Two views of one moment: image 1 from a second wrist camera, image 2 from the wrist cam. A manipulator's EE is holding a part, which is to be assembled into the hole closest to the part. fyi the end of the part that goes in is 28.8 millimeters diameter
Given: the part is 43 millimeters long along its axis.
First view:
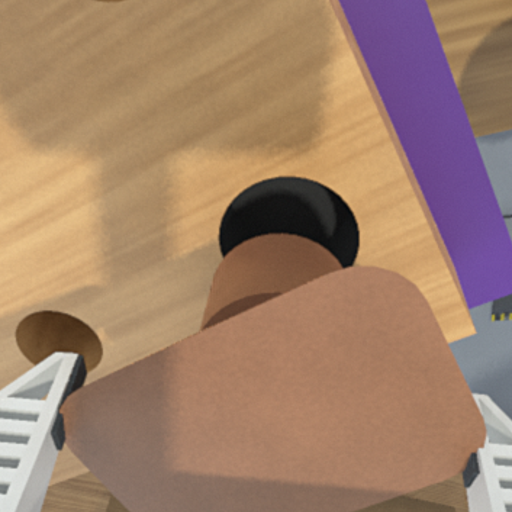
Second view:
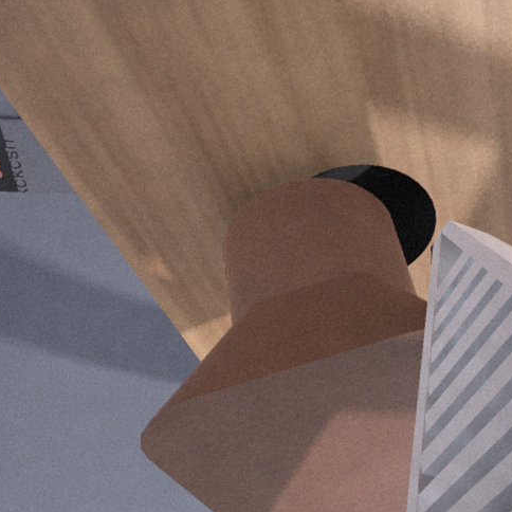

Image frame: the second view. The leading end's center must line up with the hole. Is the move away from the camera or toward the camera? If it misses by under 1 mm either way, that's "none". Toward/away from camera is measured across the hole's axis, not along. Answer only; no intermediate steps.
Away

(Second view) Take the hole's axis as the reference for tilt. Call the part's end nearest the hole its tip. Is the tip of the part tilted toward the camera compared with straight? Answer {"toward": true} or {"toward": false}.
{"toward": true}

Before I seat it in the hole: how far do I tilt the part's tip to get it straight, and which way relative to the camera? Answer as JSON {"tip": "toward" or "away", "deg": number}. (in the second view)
{"tip": "away", "deg": 2.7}
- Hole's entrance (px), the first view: (289, 242)
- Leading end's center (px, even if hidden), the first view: (280, 294)
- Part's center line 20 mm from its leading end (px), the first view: (277, 349)
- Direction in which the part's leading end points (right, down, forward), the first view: [0.01, -0.53, 0.85]
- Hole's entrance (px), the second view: (355, 230)
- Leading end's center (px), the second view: (308, 240)
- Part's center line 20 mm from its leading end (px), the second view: (330, 335)
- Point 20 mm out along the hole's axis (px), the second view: (368, 316)
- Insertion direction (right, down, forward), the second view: [-0.12, -0.78, 0.61]
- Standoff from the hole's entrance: 5.7 mm
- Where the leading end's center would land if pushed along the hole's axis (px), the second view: (306, 217)
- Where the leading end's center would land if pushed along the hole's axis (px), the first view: (281, 279)
